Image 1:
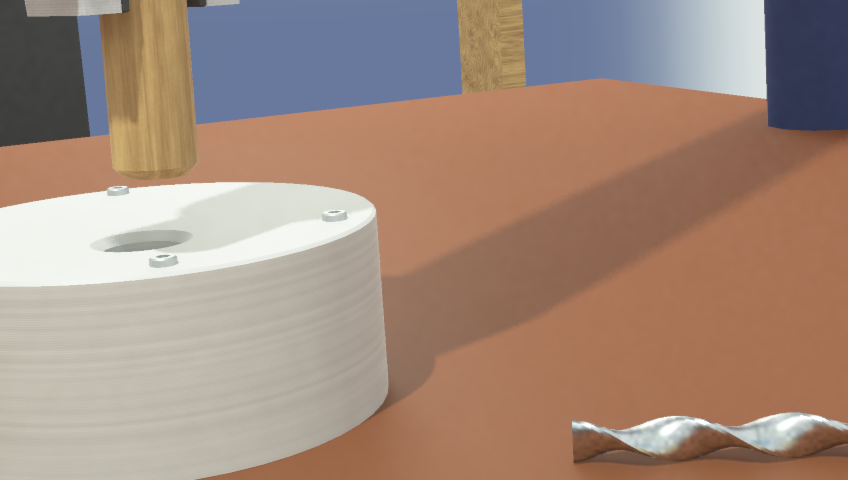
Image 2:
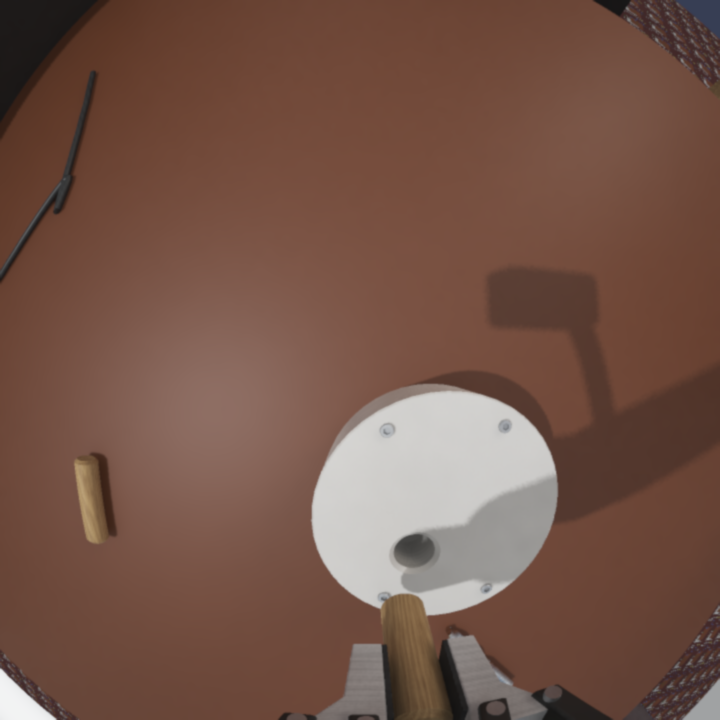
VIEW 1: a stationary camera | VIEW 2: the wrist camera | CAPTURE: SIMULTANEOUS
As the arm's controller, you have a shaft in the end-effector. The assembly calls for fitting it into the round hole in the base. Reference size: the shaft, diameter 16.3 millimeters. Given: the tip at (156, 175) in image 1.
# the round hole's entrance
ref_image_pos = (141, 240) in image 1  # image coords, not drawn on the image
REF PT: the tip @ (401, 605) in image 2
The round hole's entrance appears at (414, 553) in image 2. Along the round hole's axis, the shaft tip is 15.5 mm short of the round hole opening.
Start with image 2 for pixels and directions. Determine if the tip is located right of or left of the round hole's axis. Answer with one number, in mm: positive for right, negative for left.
-8.7

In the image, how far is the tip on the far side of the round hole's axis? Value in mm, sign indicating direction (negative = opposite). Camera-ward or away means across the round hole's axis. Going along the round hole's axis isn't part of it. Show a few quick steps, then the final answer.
Image 2: tip at (401, 605), round hole at (414, 553)
Image 1: tip at (156, 175), round hole at (141, 240)
Let g be the gap along the axis, d the offset away from image 2's camera, and s the offset to the right in image 2
s ≈ -8.7 mm
In image 2 it looks 19.5 mm out along the axis: 0.54 g + 0.84 d + 0.05 s = 19.5
In image 1 it looks 12.2 mm out along the axis: 0.98 g - 0.13 d + 0.14 s = 12.2
Solving: g = 15.5 mm, d = 13.8 mm
Answer: 13.8

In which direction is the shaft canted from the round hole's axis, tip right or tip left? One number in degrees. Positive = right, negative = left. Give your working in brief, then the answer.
Tip at (401, 605)
50 mm back along its center line: (419, 709)
If it were straight, that would be at (415, 709)
The difference has a component of 4.0 px right
At about 3.77 px/mm, that's 4.0 / 3.77 = 1.1 mm
Its back end leans asin(1.1 / 50) = 1° that way, so its tip points left
Answer: -1
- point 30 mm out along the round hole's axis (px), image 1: (126, 93)
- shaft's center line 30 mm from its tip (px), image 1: (143, 16)
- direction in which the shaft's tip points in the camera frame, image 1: [0.05, 0.98, 0.19]
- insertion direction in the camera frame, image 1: [0.06, 0.98, 0.20]
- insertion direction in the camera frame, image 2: [0.02, 0.00, 1.00]
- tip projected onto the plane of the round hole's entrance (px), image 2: (398, 583)
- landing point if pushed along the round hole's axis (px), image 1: (165, 254)
